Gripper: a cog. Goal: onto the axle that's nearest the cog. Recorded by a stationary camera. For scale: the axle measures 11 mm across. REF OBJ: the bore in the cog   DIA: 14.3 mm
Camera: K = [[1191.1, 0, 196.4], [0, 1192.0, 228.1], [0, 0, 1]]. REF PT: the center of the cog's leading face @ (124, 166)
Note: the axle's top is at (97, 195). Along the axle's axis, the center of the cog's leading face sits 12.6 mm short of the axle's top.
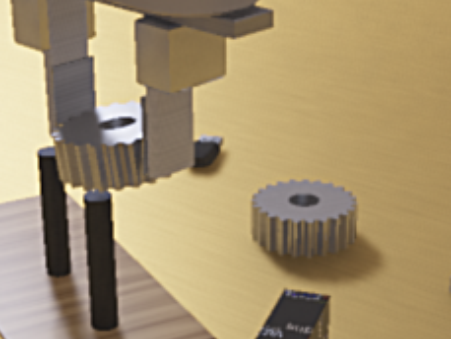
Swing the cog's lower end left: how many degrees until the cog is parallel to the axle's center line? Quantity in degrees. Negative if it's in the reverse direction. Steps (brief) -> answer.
Lower end at (124, 166)
10 mm back along its center line: (120, 140)
If it were straight, that would be at (123, 141)
The difference has a component of 3.1 px left
At about 2.78 px/mm, that's 3.1 / 2.78 = 1.1 mm
Its back end leans asin(1.1 / 10) = 6° that way, so its lower end points right
=> 6

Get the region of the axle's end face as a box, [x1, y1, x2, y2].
[82, 189, 112, 201]

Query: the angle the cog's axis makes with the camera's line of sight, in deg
70°

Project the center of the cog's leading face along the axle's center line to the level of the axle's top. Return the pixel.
(126, 198)

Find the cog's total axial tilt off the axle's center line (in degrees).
7°
